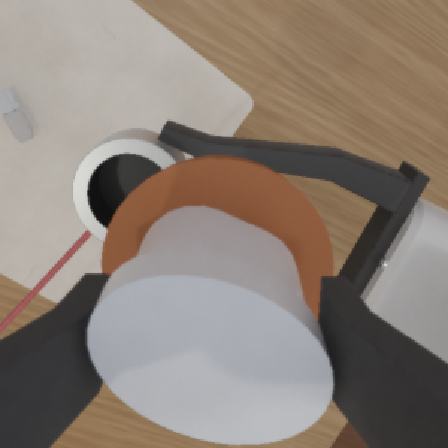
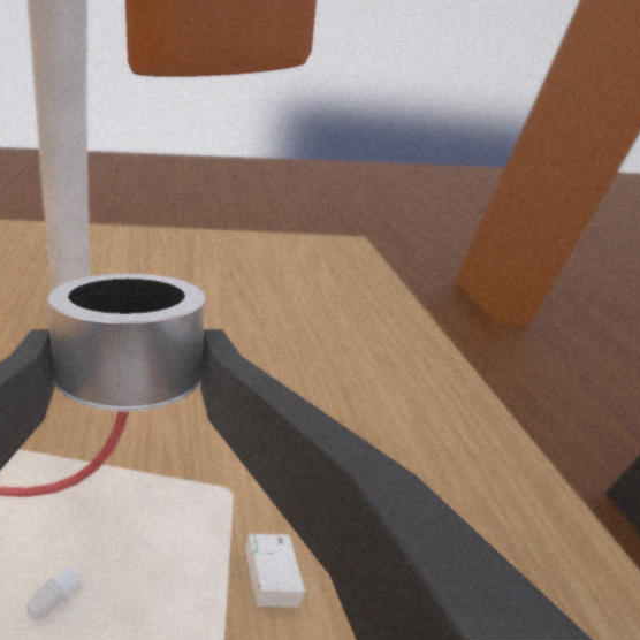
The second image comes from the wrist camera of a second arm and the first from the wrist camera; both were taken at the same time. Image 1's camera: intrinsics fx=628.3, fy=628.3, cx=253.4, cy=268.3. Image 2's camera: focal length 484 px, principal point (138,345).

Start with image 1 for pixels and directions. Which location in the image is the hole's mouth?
(130,196)
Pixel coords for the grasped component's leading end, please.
(220,231)
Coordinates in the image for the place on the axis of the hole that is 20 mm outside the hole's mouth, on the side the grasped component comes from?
(121,210)
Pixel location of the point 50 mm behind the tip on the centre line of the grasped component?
(216,307)
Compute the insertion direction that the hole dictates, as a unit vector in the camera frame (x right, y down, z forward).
[-0.03, -0.35, 0.93]
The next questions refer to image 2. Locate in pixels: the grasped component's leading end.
(216,69)
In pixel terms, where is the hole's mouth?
(126,294)
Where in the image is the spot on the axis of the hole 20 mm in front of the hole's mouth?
(126,219)
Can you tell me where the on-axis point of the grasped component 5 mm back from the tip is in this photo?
(217,35)
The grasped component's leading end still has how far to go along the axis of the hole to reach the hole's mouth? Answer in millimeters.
50.7 mm
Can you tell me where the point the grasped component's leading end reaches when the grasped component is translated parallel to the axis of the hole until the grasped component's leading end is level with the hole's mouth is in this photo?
(201,335)
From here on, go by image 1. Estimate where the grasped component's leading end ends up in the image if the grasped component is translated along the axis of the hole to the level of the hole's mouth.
(223,190)
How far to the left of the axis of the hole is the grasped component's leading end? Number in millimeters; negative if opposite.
-34.3
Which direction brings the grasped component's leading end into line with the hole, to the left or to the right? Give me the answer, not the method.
Left
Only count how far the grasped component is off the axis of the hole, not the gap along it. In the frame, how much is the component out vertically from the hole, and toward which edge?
2.1 mm, toward the top edge
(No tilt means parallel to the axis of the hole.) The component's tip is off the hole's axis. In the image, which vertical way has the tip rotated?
Up
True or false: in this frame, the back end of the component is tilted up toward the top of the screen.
False
